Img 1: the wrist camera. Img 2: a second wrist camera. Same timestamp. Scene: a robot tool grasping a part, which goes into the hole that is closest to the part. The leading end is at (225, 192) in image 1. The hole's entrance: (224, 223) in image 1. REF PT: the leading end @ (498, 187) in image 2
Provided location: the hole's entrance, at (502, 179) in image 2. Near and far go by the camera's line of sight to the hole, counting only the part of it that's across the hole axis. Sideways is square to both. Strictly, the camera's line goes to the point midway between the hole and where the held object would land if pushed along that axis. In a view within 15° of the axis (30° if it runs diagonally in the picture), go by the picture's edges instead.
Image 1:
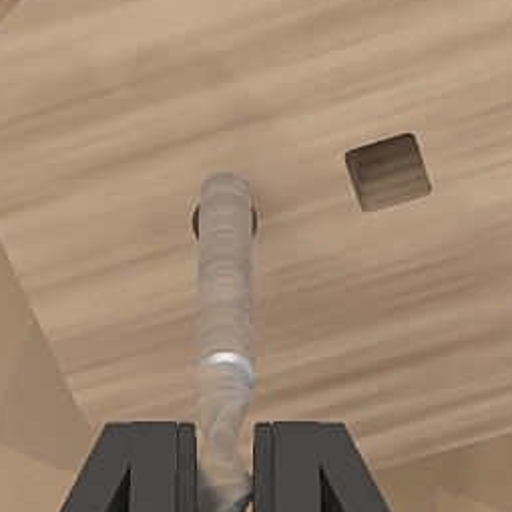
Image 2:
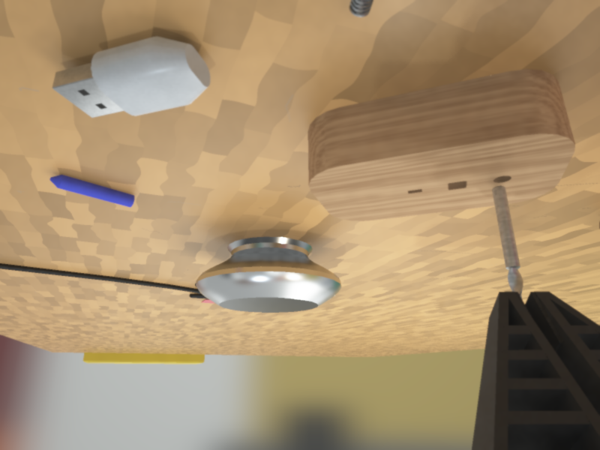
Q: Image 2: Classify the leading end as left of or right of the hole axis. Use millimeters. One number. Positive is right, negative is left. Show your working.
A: Leading end at (498, 187), hole at (502, 179)
Gap along the axis ≈ 1.1 mm
Pushed straight in, it lands at (497, 183)
Its miss has a component of 5.5 px left
Scale that way ≈ 4.16 px/mm
Offset = 5.5 / 4.16 = 1.3 mm
So: -1.3

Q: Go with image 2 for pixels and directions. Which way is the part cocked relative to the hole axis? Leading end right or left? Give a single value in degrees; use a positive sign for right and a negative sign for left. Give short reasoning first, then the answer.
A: Leading end at (498, 187)
20 mm back along its center line: (511, 259)
If it were straight, that would be at (511, 259)
The difference has a component of 0.0 px right
At about 4.4 px/mm, that's 0.0 / 4.4 = 0.0 mm
Its back end leans asin(0.0 / 20) = 0° that way
So: 0

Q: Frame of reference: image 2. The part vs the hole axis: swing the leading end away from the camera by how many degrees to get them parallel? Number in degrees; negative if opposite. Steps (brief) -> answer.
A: Leading end at (498, 187)
20 mm back along its center line: (511, 259)
If it were straight, that would be at (511, 259)
The difference has a component of 0.0 px away from the camera
At about 0.91 px/mm, that's 0.0 / 0.91 = 0.0 mm
Its back end leans asin(0.0 / 20) = 0° that way
So: 0

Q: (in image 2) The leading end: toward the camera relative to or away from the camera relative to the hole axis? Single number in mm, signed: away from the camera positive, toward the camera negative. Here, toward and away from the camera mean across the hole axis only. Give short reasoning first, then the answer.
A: Image 2: leading end at (498, 187), hole at (502, 179)
Image 1: leading end at (225, 192), hole at (224, 223)
Let g be the gap along the axis, d the offset away from image 2's camera, and s the offset to the right in image 2
s ≈ -1.3 mm
In image 2 it looks 2.0 mm out along the axis: 0.92 g + 0.39 d = 2.0
In image 1 it looks -2.0 mm out along the axis: 0.48 g - 0.78 d + 0.39 s = -2.0
Solving: g = 1.1 mm, d = 2.6 mm
So: 2.6
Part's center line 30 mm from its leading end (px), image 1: (225, 460)
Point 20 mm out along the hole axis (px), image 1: (224, 389)
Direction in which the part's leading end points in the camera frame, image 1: [0.00, -0.58, 0.81]
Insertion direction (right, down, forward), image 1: [0.00, -0.58, 0.81]
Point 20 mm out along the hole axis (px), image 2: (516, 252)
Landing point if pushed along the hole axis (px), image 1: (225, 184)
